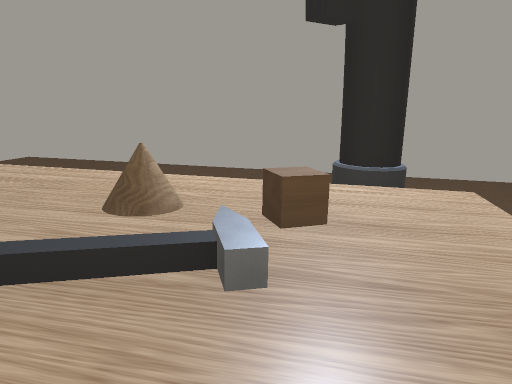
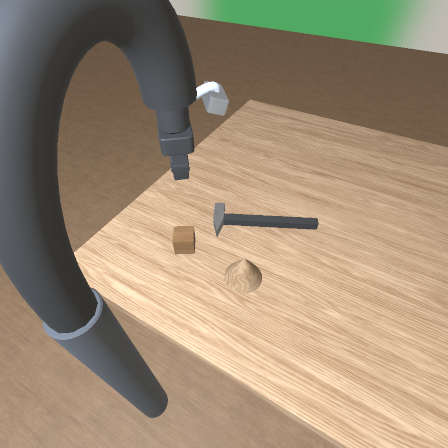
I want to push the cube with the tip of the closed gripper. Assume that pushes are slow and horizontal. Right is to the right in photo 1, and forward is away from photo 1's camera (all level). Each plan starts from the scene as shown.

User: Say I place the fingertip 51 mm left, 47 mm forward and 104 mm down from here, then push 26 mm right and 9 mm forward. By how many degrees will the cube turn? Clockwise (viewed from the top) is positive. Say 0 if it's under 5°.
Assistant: 28

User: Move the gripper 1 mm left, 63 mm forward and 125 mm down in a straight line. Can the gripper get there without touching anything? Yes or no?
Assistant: No

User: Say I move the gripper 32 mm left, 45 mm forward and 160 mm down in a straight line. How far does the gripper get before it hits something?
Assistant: About 104 mm
